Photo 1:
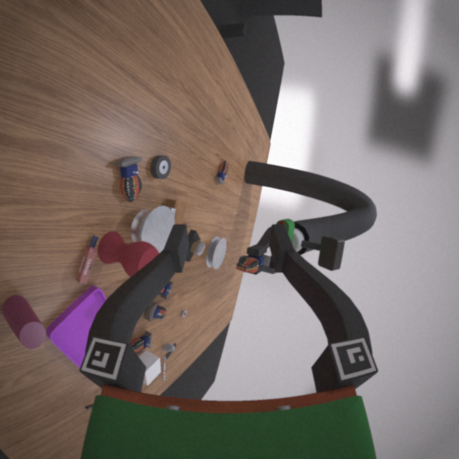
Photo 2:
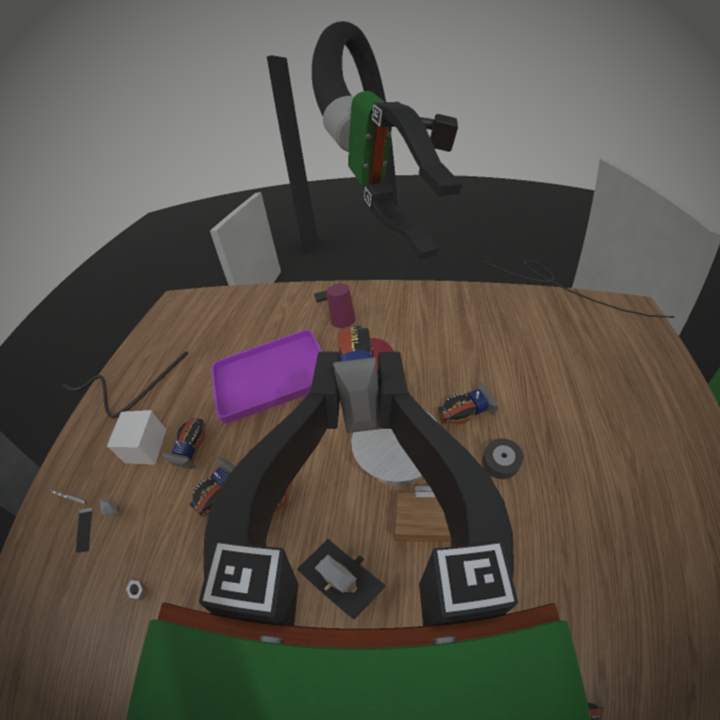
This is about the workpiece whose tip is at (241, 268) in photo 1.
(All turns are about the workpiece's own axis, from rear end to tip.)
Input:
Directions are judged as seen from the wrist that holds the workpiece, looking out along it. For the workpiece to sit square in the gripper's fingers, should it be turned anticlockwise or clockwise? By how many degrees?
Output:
7 deg clockwise

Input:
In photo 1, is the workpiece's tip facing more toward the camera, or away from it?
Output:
toward
